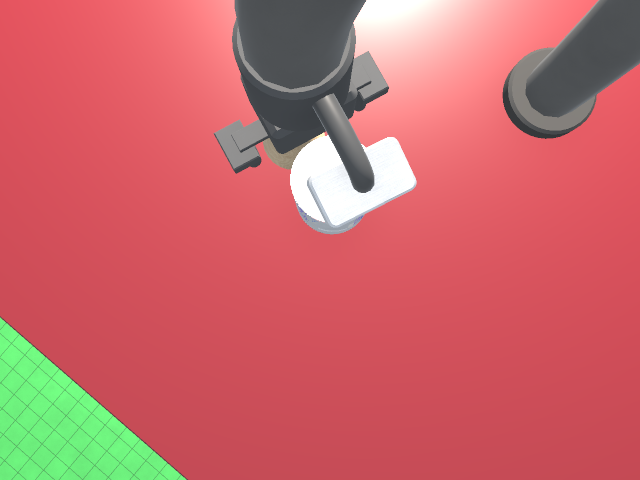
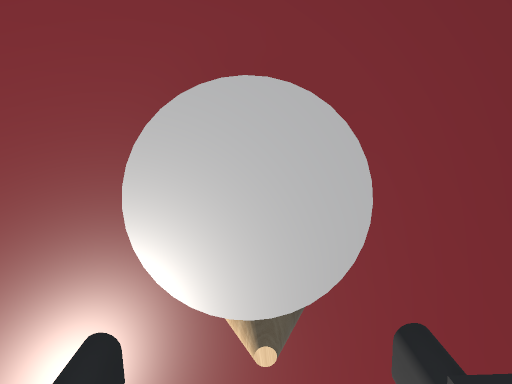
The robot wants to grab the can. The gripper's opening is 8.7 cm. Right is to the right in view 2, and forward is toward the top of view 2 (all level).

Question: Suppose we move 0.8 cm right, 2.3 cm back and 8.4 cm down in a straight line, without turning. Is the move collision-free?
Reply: No.
